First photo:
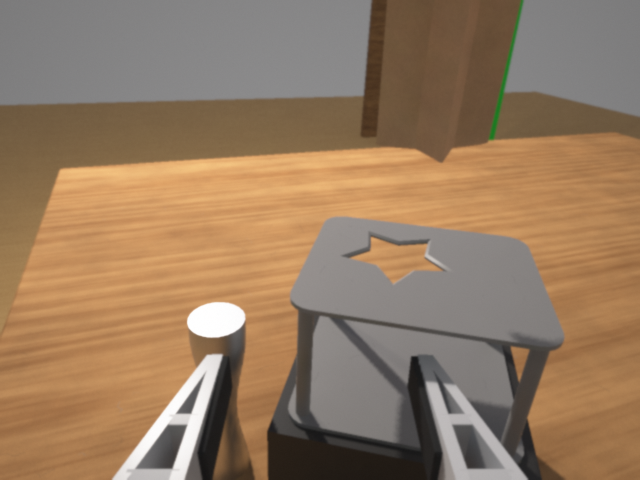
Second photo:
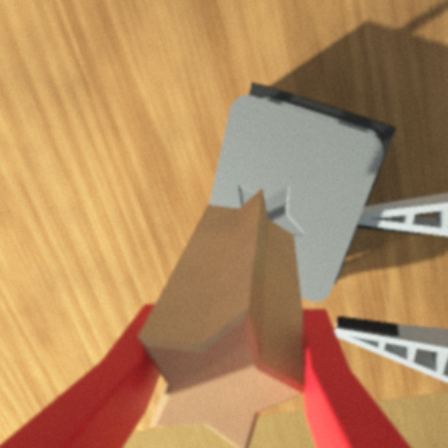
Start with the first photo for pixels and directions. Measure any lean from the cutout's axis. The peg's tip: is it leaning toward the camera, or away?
away
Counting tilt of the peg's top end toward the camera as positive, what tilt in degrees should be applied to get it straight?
-10°
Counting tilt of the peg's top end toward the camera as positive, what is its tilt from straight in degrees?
10°
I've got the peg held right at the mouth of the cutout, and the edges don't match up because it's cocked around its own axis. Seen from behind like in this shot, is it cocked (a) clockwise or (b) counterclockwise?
b
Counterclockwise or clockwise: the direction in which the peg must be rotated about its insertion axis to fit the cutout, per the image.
clockwise
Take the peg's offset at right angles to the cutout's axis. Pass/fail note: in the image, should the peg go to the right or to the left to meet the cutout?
To the left
